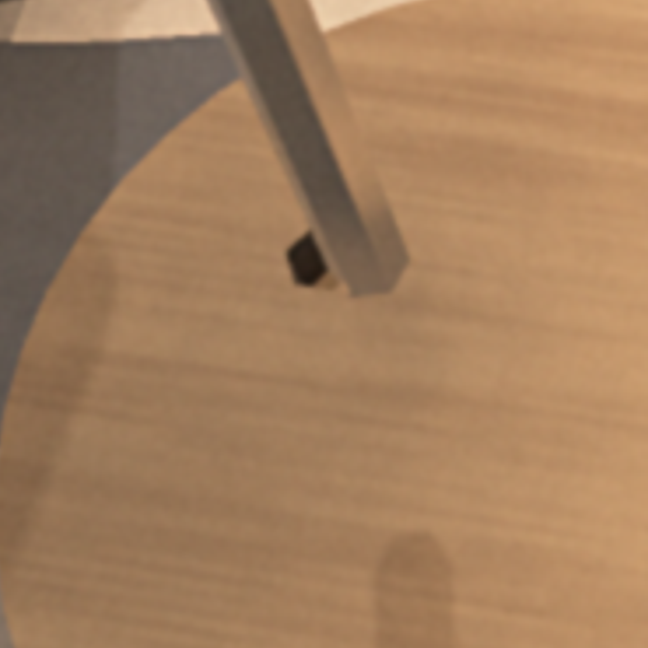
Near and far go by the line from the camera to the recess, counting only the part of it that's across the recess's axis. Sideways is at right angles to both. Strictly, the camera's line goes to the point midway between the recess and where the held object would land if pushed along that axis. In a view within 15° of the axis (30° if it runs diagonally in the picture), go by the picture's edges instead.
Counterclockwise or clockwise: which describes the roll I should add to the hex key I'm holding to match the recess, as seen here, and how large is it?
Clockwise, 19°.

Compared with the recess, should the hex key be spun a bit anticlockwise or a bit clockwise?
clockwise

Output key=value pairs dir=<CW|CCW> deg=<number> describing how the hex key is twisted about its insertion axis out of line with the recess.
dir=CCW deg=19

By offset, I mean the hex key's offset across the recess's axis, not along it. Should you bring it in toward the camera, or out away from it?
Out away from it

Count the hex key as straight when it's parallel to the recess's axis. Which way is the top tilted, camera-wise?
Away from the camera.

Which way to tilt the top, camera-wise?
Toward the camera.

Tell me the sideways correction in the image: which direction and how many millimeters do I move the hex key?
Left, 2.7 mm

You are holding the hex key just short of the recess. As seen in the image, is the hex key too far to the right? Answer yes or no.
Yes

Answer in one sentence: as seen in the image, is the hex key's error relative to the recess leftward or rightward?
Its error is rightward.

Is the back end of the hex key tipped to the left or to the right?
right

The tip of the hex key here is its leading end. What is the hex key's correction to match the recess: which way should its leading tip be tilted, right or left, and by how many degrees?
Right, 2 degrees
